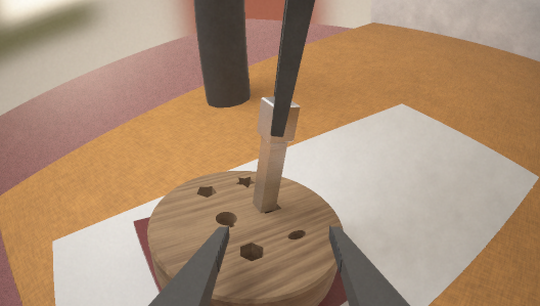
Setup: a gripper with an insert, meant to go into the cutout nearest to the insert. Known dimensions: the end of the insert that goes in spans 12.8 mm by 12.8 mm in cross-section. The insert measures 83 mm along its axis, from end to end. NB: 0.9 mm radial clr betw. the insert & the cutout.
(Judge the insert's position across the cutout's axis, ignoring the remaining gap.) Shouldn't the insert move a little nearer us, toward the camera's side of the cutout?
No

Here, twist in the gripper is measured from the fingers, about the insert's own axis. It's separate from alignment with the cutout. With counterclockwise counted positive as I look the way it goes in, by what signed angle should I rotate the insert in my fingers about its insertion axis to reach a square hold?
-31°

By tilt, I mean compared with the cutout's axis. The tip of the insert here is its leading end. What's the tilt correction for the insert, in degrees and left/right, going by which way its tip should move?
3° right

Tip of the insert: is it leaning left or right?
Left.

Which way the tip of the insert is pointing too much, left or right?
It points too much to the left.

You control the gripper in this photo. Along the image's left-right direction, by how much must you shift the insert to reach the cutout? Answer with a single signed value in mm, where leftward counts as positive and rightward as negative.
-3.5 mm

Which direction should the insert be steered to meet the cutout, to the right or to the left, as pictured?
It should be steered to the right.
